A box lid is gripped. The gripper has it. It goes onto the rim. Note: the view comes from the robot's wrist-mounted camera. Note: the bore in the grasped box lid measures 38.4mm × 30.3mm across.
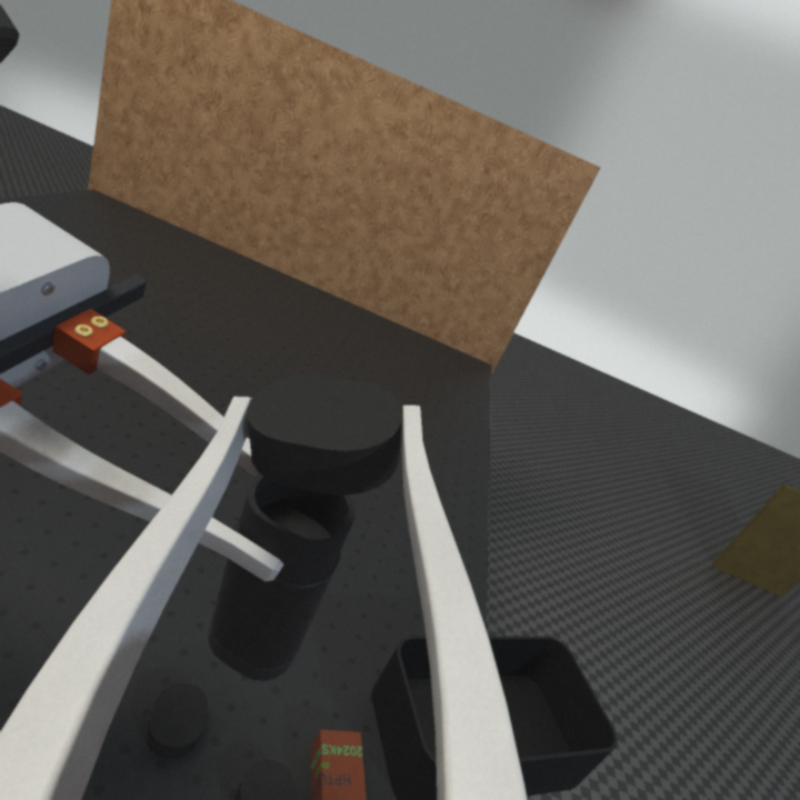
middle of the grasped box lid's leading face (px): [326, 452]
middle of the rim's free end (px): [302, 501]
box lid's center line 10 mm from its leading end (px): [326, 423]
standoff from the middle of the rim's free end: 36 mm
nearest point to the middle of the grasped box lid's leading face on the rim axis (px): [329, 427]
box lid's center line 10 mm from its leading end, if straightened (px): [335, 427]
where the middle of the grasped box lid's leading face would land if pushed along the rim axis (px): [299, 527]
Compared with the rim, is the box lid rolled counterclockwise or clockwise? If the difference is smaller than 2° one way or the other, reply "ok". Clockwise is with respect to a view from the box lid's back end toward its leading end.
counterclockwise
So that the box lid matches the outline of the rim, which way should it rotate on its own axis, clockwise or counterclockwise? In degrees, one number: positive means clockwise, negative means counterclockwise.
9.7
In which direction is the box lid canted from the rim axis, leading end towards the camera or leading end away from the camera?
towards
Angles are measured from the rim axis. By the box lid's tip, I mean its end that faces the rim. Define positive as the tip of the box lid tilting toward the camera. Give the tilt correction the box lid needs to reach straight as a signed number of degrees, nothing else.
-3.8
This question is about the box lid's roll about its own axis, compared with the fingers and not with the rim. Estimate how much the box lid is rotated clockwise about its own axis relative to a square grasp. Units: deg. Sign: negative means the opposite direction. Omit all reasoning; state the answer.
12.6
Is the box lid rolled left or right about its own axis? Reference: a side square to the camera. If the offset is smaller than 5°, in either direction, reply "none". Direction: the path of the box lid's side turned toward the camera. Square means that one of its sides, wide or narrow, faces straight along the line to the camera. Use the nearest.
left
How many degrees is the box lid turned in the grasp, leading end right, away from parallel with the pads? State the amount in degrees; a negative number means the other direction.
0.0
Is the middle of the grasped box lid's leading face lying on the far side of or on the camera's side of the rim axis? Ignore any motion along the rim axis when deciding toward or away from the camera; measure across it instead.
camera's side
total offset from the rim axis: 11 mm
